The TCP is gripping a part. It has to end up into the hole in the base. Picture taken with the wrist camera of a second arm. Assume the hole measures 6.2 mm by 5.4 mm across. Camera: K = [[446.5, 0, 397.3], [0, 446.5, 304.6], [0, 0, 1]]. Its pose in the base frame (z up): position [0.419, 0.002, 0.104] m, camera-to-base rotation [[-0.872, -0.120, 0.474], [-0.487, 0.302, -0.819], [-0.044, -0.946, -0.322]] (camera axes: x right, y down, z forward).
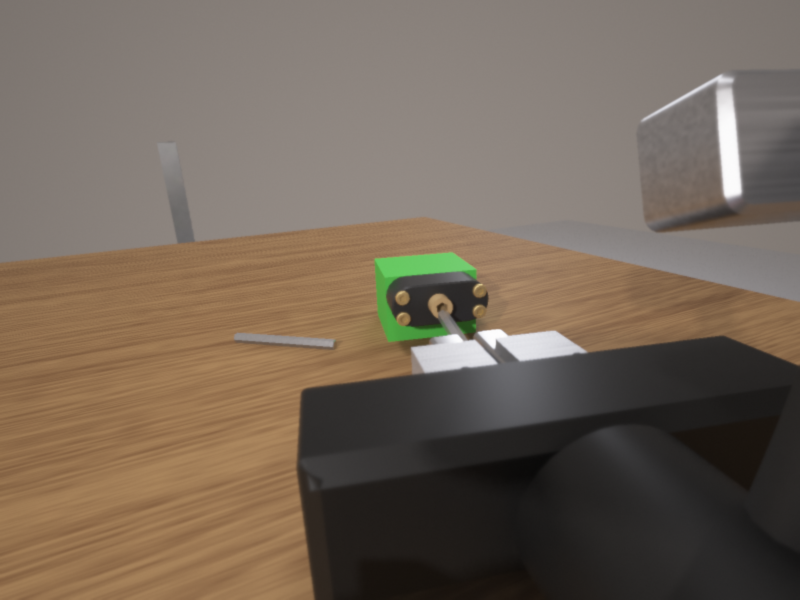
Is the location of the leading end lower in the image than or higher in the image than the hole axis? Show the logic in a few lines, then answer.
Leading end at [442, 314], hole at [442, 308]
Gap along the axis ≈ 1.3 mm
Pushed straight in, it lands at [442, 314]
Its miss has a component of 5.7 px down in the image
Scale that way ≈ 1.95 px/mm
Offset = 5.7 / 1.95 = 2.9 mm
So: Lower

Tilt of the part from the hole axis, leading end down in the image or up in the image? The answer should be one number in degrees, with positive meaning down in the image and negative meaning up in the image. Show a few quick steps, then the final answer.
Leading end at [442, 314]
20 mm back along its center line: [453, 331]
If it were straight, that would be at [454, 329]
The difference has a component of 1.8 px down in the image
At about 2.11 px/mm, that's 1.8 / 2.11 = 0.9 mm
Its tail end leans asin(0.9 / 20) = 3° that way, so its leading end points up in the image
So: -3

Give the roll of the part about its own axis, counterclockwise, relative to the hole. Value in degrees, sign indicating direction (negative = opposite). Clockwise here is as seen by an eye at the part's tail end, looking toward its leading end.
0

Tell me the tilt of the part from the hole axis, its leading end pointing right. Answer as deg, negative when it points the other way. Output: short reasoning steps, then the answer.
Leading end at [442, 314]
20 mm back along its center line: [453, 331]
If it were straight, that would be at [454, 329]
The difference has a component of 0.7 px left
At about 2.19 px/mm, that's 0.7 / 2.19 = 0.3 mm
Its tail end leans asin(0.3 / 20) = 1° that way, so its leading end points right
So: 1

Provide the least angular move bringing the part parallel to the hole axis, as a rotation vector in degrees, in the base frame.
[2, 1, 1]

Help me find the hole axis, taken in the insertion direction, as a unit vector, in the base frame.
[0.63, -0.78, 0.00]

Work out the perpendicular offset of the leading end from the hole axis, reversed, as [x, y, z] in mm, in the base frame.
[-0.1, -0.1, 3.0]

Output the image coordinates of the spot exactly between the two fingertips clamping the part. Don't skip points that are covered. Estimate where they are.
[466, 348]

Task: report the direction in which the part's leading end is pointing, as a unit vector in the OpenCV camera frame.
[-0.15, -0.35, 0.92]
